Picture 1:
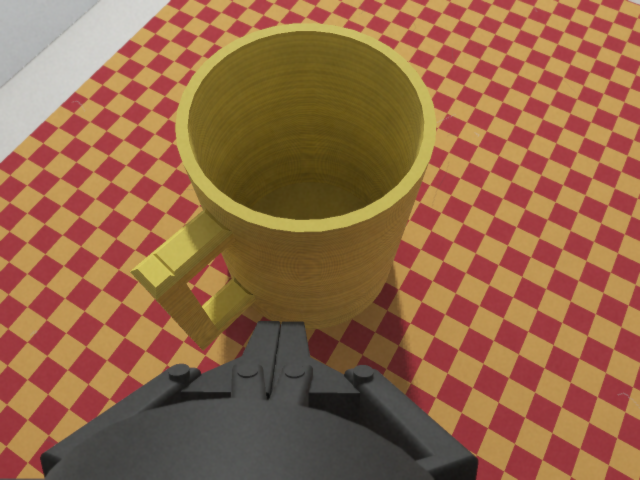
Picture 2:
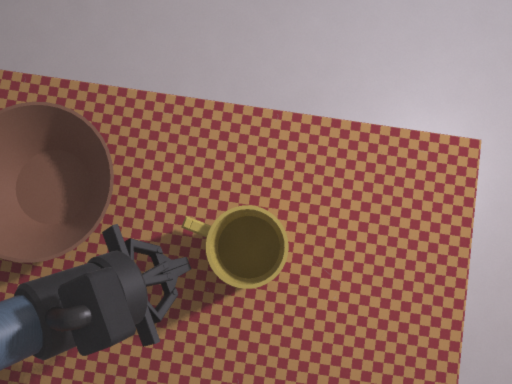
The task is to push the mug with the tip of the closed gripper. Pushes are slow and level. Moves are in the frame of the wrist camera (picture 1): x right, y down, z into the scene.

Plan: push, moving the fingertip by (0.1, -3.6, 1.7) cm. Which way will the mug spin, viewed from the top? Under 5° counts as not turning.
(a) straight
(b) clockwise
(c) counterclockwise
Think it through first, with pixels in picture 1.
The push goes from (281, 336) to (290, 210).
In picture 1, it goes mostly up.
The center of mass is at (297, 216). Projected to the push's height, it's at (294, 166).
The push's line passes through the center of mass.
Pushing up, through the center of mass, slides it with almost no turn.
Answer: a

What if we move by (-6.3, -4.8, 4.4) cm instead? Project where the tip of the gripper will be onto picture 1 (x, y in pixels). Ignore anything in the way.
(119, 182)

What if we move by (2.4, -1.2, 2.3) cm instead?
(360, 286)

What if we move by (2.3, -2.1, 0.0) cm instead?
(362, 259)

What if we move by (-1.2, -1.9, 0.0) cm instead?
(239, 268)

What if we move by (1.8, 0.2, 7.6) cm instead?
(337, 307)
